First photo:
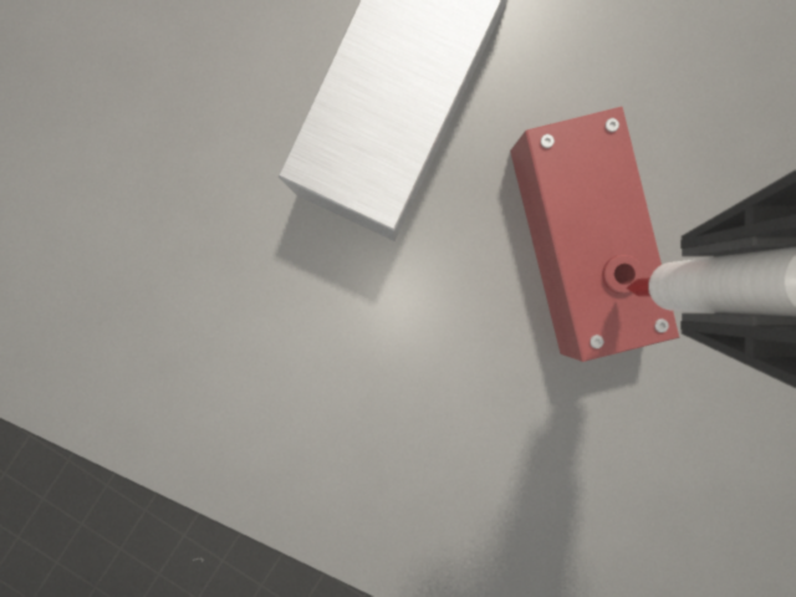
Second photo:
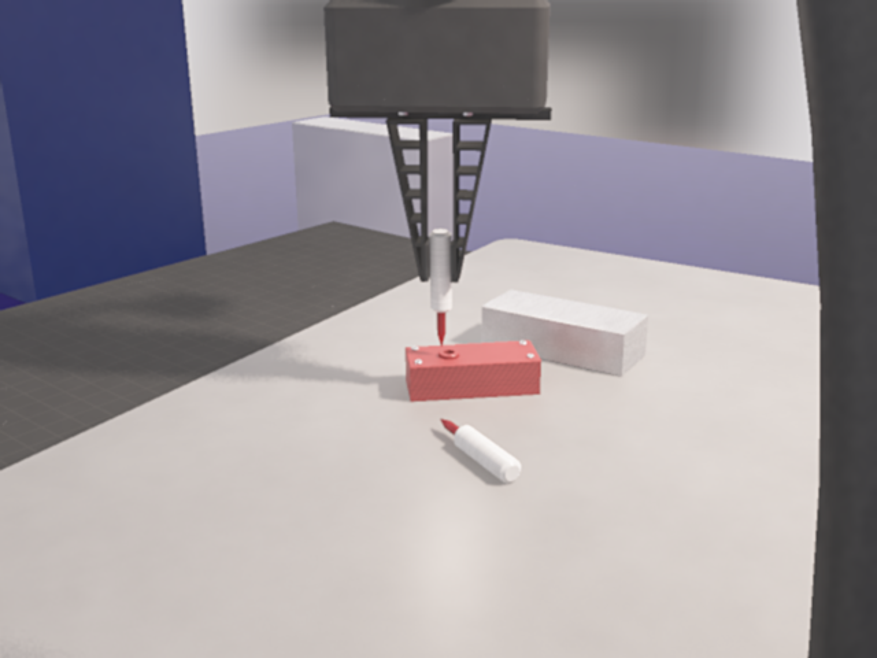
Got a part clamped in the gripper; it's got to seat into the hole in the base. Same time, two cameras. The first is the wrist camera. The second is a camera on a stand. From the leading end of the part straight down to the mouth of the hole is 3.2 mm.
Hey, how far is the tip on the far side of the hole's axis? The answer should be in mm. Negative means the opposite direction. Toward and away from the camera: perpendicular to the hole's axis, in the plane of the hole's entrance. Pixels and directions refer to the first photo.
-1.0
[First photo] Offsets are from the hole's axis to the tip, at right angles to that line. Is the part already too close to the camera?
Yes
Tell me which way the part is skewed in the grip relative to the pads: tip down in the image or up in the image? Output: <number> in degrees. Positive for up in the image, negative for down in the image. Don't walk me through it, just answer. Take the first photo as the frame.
0
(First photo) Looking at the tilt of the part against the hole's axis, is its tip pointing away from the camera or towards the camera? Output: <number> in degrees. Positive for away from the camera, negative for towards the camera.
0
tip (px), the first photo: (627, 287)
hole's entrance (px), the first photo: (624, 274)
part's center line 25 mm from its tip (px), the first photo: (674, 286)
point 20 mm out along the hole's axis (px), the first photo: (658, 270)
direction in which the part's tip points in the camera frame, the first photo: [-0.01, 0.00, 1.00]
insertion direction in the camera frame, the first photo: [0.00, 0.00, 1.00]
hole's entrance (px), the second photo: (449, 351)
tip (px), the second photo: (441, 346)
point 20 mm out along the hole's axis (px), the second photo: (448, 320)
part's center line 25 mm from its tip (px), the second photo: (441, 306)
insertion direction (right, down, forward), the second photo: [0.01, 0.94, 0.35]
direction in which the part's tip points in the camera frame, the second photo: [0.01, 0.93, 0.36]
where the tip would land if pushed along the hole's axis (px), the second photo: (441, 351)
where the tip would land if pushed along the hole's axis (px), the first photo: (622, 288)
